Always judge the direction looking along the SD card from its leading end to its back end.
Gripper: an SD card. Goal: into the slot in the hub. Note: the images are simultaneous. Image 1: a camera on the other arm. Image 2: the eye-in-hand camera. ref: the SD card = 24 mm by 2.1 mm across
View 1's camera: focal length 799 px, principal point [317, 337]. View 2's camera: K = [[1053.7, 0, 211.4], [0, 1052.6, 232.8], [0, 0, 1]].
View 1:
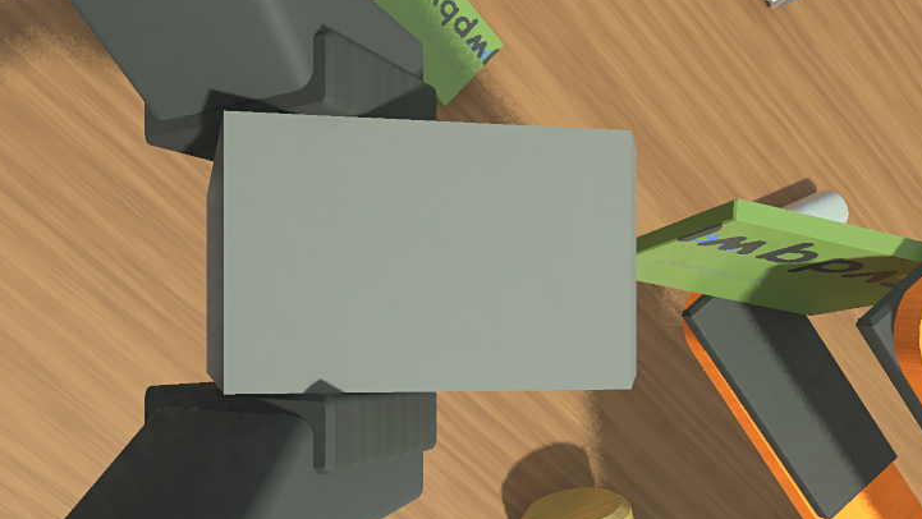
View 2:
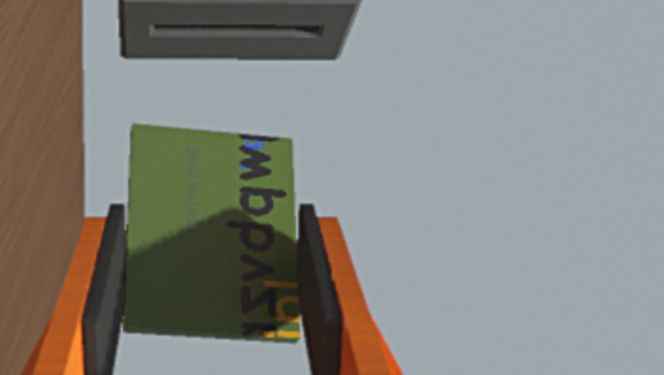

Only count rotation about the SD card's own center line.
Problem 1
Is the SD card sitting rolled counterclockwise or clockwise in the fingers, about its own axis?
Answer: counterclockwise
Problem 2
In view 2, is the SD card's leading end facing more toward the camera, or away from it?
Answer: away
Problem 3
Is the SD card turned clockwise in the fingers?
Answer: no
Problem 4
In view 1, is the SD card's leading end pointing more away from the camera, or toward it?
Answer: toward
